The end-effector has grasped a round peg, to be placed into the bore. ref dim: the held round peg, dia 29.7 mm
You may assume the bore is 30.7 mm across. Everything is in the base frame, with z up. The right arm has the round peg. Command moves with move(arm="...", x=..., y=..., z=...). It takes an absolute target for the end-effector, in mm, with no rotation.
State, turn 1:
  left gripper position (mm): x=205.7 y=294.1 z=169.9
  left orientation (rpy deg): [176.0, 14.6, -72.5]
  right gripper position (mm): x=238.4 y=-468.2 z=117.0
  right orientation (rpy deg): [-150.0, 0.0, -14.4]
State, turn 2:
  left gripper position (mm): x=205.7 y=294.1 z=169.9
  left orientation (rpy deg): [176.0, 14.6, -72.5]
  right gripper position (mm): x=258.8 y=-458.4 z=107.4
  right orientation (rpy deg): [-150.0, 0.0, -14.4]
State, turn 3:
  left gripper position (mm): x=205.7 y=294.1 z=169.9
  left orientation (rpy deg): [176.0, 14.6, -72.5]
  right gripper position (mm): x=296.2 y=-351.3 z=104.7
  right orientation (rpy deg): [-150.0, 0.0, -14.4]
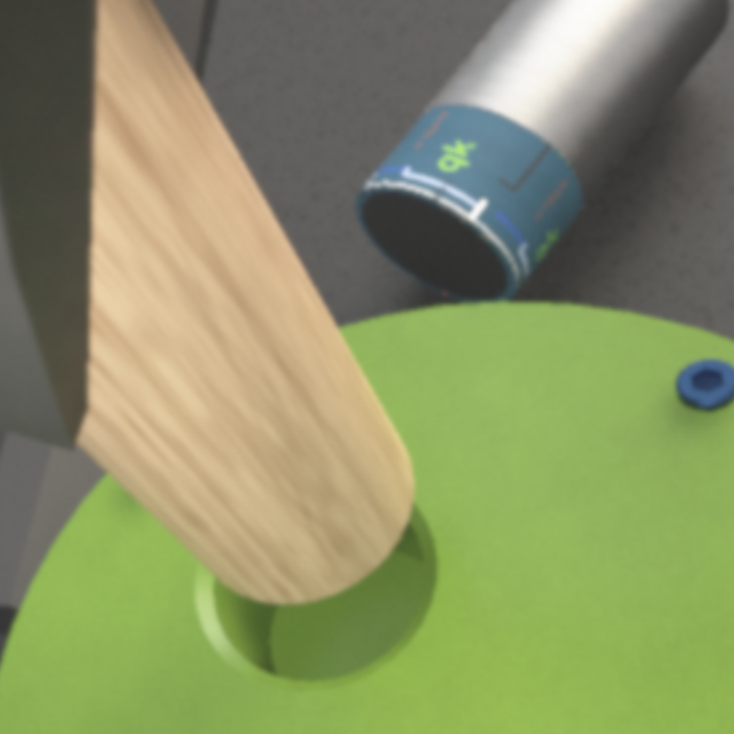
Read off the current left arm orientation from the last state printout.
[176.0, 14.6, -72.5]

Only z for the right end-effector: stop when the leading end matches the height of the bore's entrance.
move(arm="right", x=296.2, y=-351.3, z=88.7)

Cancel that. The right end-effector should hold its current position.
move(arm="right", x=296.2, y=-351.3, z=104.7)
